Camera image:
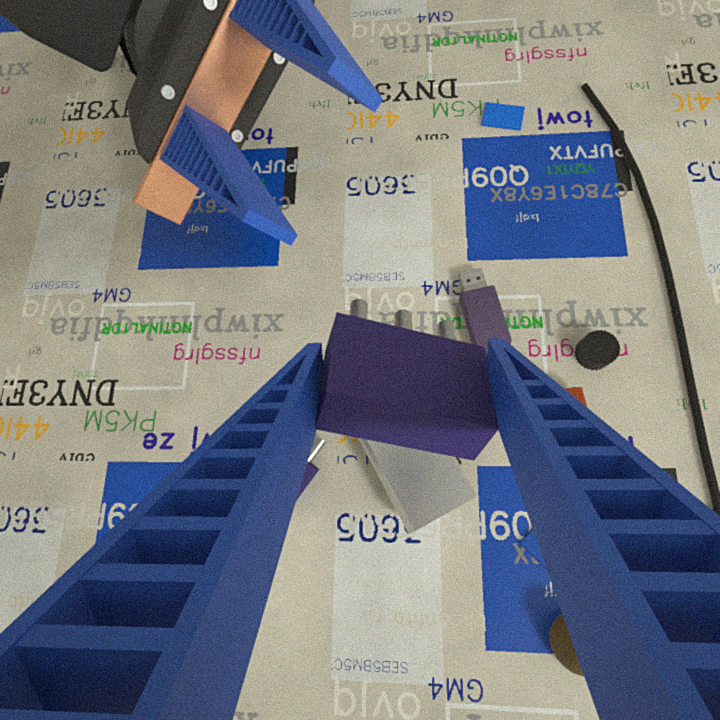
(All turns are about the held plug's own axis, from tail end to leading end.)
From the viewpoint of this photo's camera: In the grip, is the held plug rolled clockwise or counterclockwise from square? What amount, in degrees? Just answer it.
19° clockwise
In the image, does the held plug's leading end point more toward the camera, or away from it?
Away
